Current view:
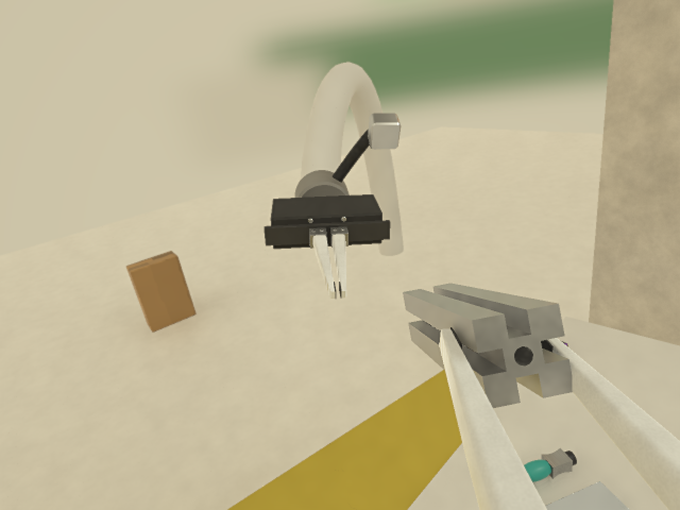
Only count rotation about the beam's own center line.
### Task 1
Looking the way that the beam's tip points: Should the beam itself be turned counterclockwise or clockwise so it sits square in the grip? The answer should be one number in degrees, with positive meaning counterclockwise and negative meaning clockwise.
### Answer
-11
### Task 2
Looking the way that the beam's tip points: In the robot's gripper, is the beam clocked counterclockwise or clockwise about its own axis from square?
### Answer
counterclockwise
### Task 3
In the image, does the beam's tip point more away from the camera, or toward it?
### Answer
away
